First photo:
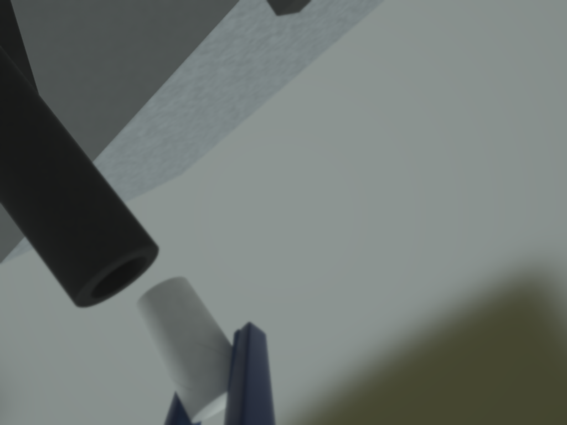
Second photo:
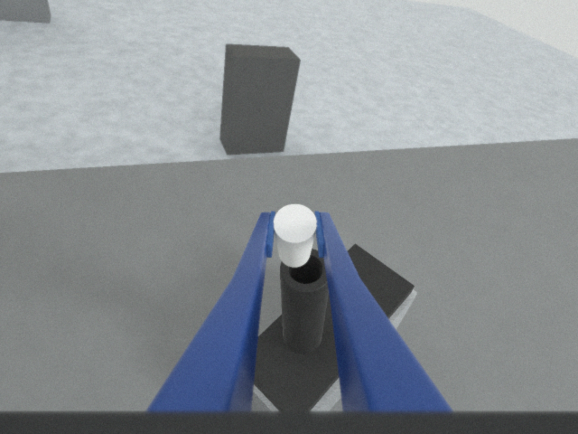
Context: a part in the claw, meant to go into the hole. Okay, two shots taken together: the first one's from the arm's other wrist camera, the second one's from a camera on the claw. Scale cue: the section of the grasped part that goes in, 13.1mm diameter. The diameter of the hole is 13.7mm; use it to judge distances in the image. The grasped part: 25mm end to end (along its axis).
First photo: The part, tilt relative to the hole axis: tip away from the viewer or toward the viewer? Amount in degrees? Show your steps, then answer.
If it were straight, the part would be seen about 78° from end-on
It's seen about 68° from end-on
Its back end leans 78 - 68 = 10° toward the viewer, so its tip points away from the viewer
Answer: away, 10 degrees

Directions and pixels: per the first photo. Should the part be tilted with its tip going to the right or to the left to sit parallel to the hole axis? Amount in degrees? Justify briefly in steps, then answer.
Tip at (162, 294)
20 mm back along its center line: (210, 377)
If it were straight, that would be at (221, 371)
The difference has a component of 12.9 px to the left
At about 5.27 px/mm, that's 12.9 / 5.27 = 2.4 mm
Its back end leans asin(2.4 / 20) = 7° that way, so its tip points to the right
Answer: left, 7 degrees
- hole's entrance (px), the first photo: (119, 277)
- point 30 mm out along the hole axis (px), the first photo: (207, 392)
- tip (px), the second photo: (294, 252)
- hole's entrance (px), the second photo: (305, 268)
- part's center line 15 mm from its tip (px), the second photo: (294, 236)
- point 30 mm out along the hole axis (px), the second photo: (307, 221)
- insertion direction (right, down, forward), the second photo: [0.00, 0.62, 0.78]
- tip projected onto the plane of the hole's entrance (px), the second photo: (294, 264)
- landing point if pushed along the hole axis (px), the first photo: (137, 262)
